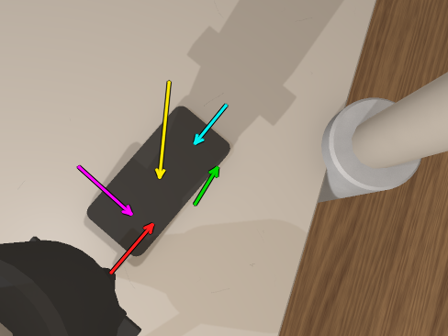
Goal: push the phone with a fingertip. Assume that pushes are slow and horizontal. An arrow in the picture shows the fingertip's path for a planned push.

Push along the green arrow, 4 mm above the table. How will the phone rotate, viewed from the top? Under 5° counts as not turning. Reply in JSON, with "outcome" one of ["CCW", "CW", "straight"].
{"outcome": "straight"}
